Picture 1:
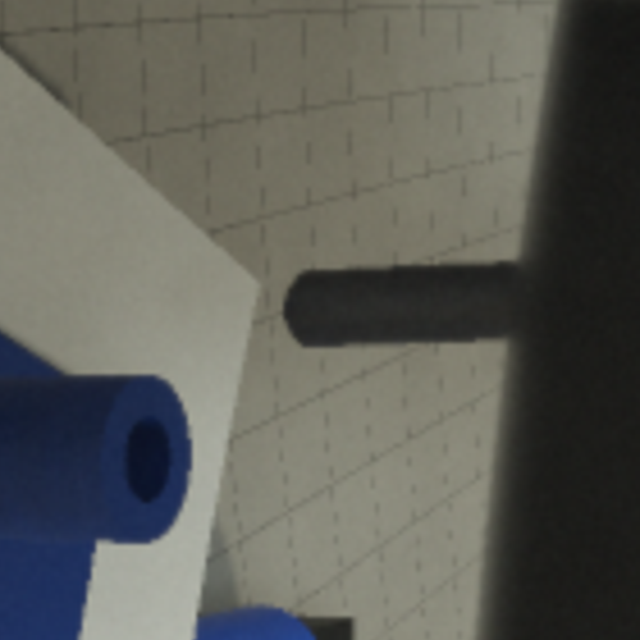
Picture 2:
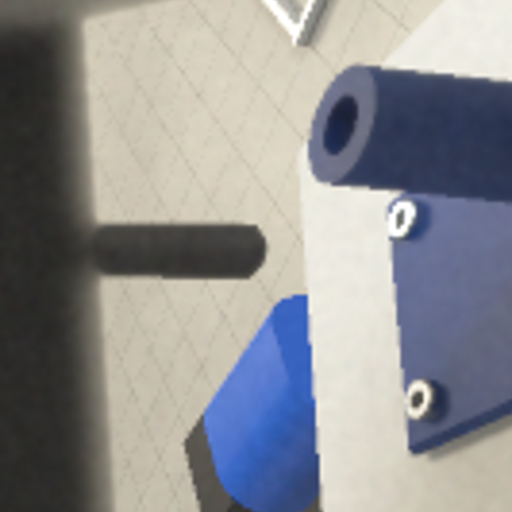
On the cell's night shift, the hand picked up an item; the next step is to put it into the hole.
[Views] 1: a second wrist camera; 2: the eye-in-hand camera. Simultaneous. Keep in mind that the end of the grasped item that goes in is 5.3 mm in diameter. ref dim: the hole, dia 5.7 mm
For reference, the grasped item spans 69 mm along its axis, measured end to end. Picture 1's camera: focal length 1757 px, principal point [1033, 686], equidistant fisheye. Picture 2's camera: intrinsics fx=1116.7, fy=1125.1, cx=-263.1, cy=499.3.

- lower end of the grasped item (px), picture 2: [258, 252]
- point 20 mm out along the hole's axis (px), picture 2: [139, 104]
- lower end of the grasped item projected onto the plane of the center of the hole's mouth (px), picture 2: [324, 258]
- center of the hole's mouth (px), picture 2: [340, 125]
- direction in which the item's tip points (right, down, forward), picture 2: [1.00, 0.01, 0.00]
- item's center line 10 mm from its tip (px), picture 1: [429, 303]
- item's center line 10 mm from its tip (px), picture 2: [156, 250]
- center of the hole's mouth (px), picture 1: [148, 459]
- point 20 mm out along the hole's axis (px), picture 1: [416, 462]

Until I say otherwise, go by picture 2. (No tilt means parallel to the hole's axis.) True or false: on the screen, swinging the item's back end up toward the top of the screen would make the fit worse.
False

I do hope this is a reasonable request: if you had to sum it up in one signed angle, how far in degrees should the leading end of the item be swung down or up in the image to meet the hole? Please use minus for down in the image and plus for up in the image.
-5°
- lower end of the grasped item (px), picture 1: [294, 309]
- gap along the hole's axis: 7 mm
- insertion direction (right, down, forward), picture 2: [1.00, 0.08, 0.05]
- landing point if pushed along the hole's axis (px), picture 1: [213, 312]

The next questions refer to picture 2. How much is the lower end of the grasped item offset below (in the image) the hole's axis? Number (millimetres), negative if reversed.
12

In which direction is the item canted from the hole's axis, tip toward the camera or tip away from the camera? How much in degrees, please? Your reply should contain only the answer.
toward, 1°
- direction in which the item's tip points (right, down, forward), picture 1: [-1.00, -0.01, 0.00]
